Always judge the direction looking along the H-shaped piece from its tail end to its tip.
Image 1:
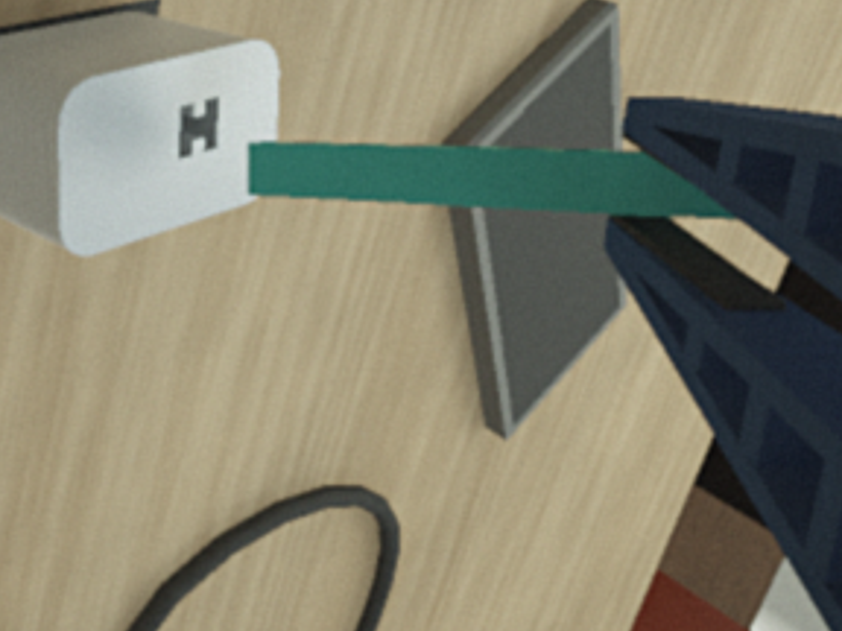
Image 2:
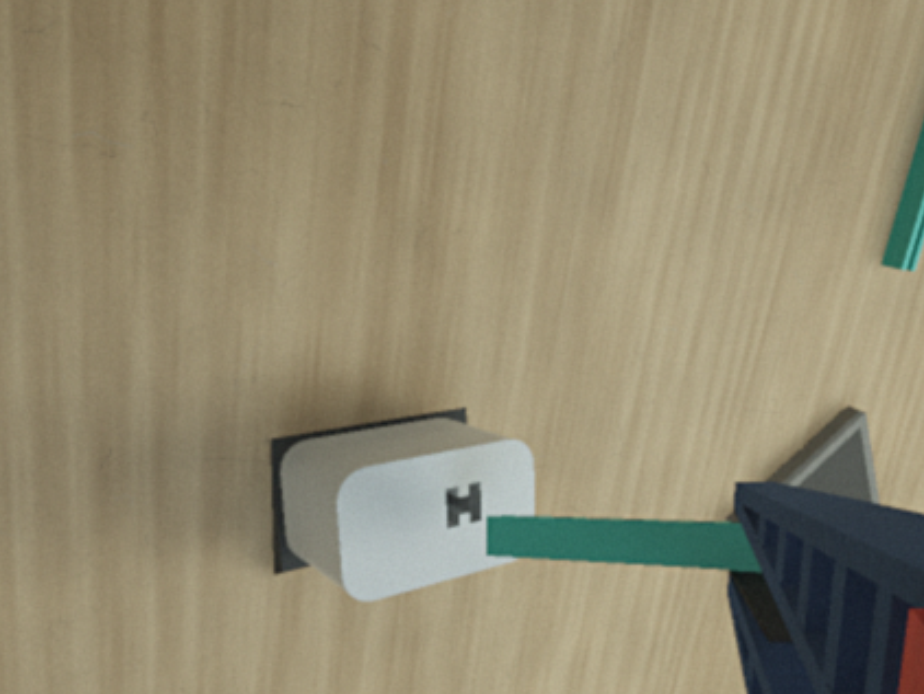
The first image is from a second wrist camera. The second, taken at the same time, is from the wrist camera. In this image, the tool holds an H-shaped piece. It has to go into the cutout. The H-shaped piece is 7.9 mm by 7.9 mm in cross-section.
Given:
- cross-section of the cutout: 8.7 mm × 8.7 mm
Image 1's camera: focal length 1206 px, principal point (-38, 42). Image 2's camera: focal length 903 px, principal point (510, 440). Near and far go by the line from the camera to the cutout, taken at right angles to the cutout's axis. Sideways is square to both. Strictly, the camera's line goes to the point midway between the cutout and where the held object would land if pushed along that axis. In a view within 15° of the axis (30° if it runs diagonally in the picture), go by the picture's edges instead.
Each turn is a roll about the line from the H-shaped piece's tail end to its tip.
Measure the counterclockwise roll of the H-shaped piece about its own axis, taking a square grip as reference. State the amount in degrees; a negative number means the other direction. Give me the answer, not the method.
-17
